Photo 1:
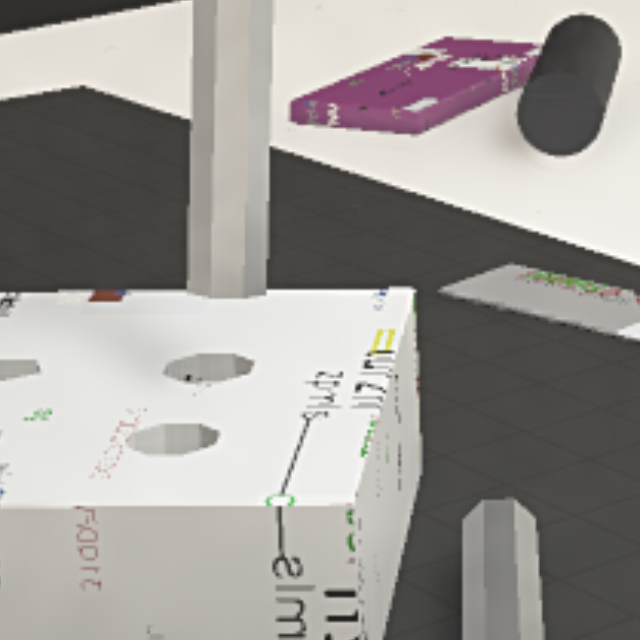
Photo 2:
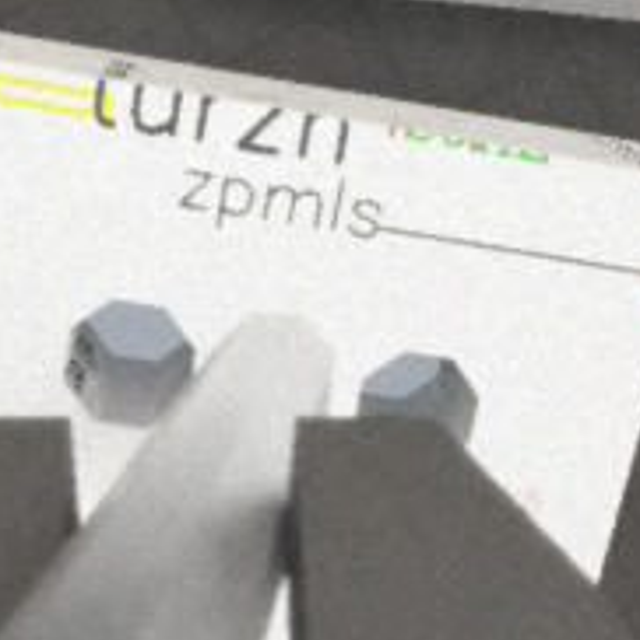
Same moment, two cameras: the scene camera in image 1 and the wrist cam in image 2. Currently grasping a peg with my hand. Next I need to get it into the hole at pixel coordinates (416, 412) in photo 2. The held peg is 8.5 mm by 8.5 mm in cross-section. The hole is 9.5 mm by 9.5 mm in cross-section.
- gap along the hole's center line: 12.4 mm
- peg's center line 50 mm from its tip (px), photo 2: (178, 567)
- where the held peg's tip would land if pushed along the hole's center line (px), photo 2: (269, 332)
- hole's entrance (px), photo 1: (173, 438)
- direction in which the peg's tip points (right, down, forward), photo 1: [-0.05, 0.98, 0.17]

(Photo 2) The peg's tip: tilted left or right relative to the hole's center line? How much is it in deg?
right, 6°

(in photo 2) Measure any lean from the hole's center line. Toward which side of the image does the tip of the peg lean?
Right

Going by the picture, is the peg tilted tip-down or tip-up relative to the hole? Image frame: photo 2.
tip-down
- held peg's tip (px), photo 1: (226, 291)

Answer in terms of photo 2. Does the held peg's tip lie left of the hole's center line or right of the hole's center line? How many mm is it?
left, 11.7 mm

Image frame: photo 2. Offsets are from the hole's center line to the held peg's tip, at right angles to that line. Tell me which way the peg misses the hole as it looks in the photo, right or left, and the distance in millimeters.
Left, 11.7 millimeters
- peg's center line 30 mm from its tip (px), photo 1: (233, 15)
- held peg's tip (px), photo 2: (273, 372)

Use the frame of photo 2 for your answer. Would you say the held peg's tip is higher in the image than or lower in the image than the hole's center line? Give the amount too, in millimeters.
higher, 6.3 mm

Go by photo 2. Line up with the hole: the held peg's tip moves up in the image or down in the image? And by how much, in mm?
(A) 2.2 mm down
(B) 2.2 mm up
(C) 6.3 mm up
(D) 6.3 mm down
D
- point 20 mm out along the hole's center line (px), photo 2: (445, 491)
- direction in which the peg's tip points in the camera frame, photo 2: [0.13, -0.33, 0.94]
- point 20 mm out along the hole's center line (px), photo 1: (161, 257)
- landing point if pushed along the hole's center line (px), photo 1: (233, 398)

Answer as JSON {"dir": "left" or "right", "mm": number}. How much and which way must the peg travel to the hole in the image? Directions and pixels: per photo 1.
{"dir": "left", "mm": 6.6}

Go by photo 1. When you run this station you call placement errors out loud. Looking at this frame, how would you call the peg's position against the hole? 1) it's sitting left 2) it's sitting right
2
